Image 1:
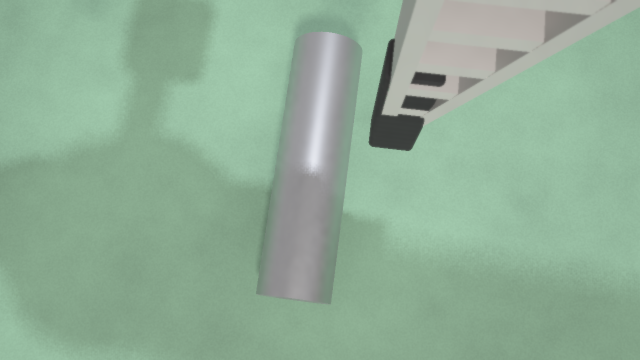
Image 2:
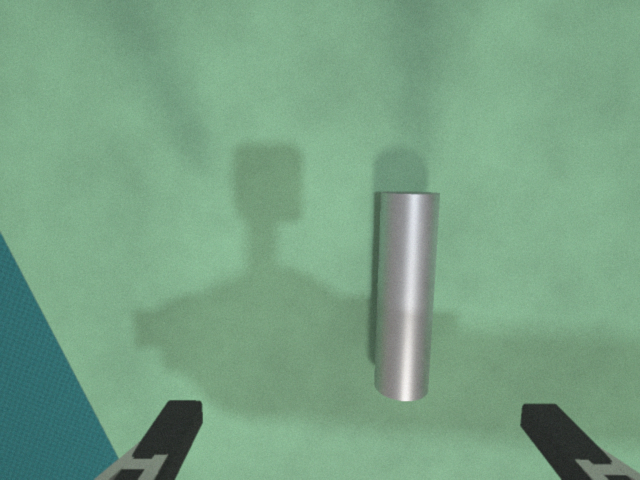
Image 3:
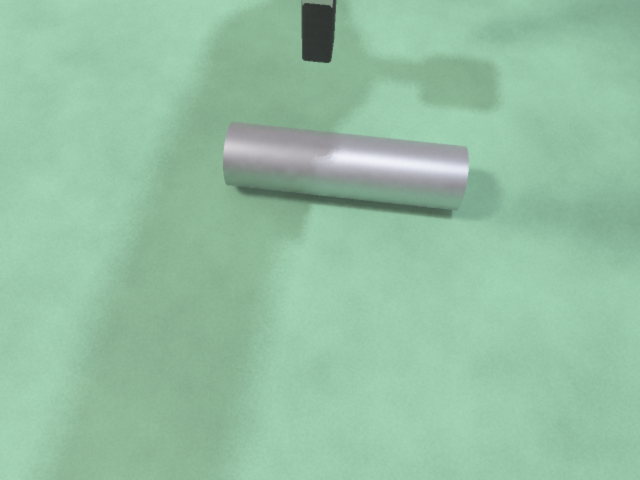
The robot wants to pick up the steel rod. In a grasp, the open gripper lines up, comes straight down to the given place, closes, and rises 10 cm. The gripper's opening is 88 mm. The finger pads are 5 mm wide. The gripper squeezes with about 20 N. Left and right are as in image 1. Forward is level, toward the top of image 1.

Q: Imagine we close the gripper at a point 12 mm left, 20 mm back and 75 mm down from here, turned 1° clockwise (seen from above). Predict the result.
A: A finger hits the steel rod on the way in.
